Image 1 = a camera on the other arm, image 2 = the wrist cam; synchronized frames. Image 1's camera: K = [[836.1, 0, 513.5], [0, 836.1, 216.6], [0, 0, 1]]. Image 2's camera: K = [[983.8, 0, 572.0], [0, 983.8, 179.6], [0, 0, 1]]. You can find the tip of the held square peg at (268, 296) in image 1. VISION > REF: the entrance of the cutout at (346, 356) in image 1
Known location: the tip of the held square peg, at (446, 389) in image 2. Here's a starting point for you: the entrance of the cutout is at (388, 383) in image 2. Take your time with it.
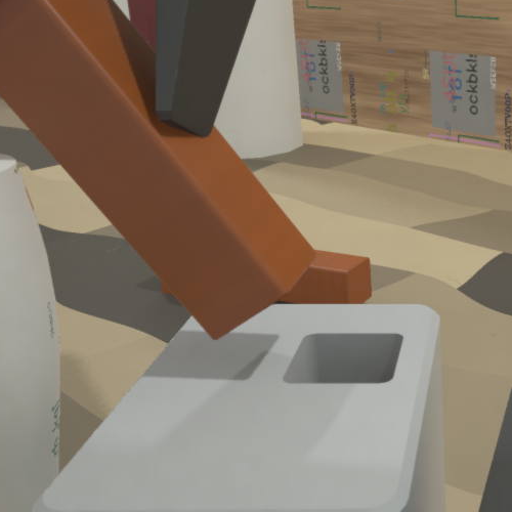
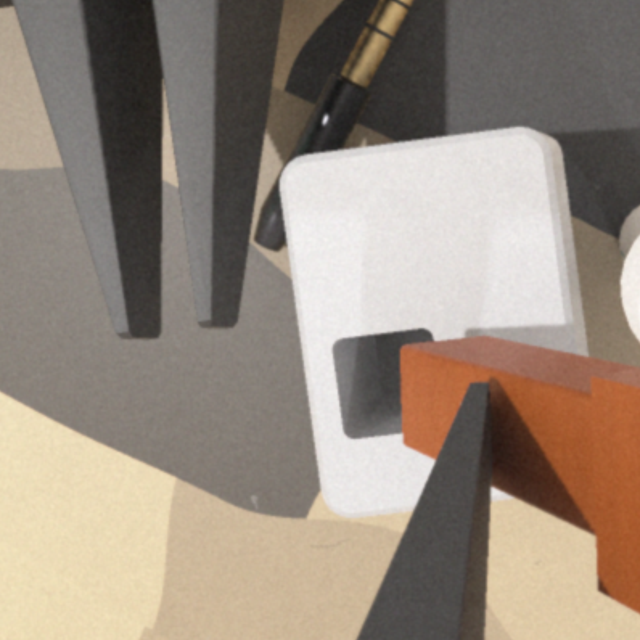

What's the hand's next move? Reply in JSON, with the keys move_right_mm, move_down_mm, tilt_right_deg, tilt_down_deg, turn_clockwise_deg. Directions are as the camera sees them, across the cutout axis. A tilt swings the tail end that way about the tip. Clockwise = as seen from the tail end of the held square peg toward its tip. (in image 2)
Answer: {"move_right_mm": -11.2, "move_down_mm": 1.7, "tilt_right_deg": -34, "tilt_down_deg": 3, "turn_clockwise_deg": -6}
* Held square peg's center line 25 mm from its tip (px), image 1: (160, 167)
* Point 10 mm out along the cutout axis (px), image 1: (341, 299)
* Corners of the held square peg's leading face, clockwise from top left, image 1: (251, 298), (320, 253), (288, 295), (212, 343)
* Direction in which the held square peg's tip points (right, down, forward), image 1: [0.57, 0.79, 0.25]
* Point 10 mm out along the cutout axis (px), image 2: (374, 399)
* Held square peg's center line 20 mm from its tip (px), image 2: (512, 410)
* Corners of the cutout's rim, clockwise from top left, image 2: (330, 339), (432, 326), (445, 428), (344, 440)
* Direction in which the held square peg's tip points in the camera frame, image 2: [-0.55, 0.03, 0.84]
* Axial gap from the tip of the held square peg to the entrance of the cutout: 10.6 mm
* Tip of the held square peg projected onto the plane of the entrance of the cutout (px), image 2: (456, 373)
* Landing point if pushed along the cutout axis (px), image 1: (274, 357)
